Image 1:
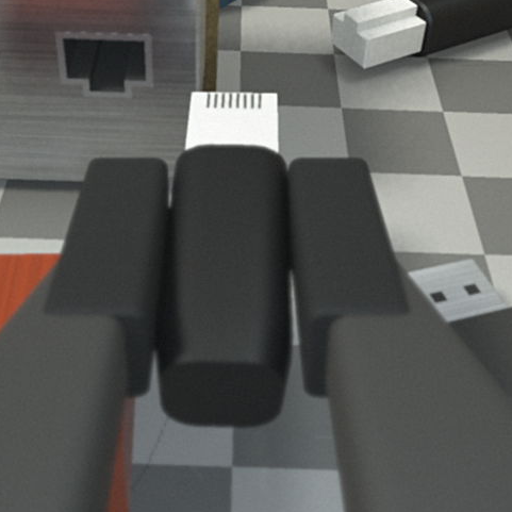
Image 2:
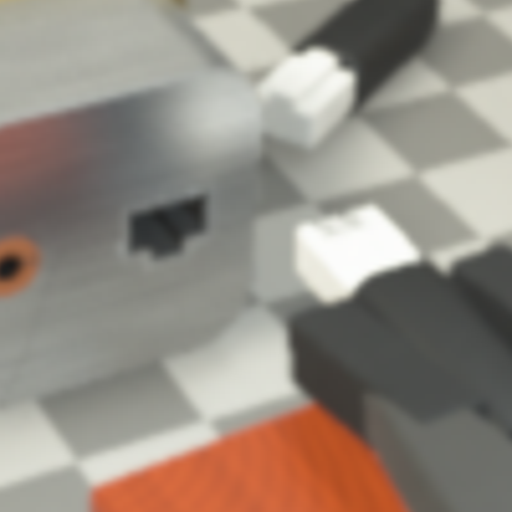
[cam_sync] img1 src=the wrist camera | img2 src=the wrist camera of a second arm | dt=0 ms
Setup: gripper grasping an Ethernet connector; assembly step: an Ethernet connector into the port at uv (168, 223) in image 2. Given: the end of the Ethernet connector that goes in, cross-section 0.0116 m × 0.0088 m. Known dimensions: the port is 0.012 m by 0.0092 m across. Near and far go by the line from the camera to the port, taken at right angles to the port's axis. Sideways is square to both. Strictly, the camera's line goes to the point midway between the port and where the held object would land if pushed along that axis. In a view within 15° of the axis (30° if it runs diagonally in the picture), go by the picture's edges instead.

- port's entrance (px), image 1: (105, 59)
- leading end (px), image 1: (234, 111)
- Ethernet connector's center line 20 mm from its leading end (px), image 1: (230, 205)
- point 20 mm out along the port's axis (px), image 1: (86, 140)
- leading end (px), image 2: (333, 236)
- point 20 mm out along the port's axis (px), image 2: (238, 306)
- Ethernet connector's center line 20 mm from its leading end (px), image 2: (410, 320)
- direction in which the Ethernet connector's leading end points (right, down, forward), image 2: [-0.47, -0.51, 0.72]
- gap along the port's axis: 11 mm
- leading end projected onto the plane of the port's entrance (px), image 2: (292, 194)
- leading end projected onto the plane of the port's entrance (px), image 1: (235, 68)
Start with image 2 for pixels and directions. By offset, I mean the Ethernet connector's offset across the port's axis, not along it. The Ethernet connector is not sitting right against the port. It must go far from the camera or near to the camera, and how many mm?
Near to the camera, by 12 mm.
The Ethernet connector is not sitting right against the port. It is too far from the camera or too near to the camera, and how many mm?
Too far from the camera, by 12 mm.
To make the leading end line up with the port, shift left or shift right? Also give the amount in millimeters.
15 mm left
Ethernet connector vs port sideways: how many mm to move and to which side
15 mm, left
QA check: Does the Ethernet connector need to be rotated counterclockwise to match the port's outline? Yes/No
No
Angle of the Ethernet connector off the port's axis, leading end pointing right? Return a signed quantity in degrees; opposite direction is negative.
1
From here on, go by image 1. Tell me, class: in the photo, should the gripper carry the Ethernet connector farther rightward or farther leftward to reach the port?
It should carry it farther leftward.
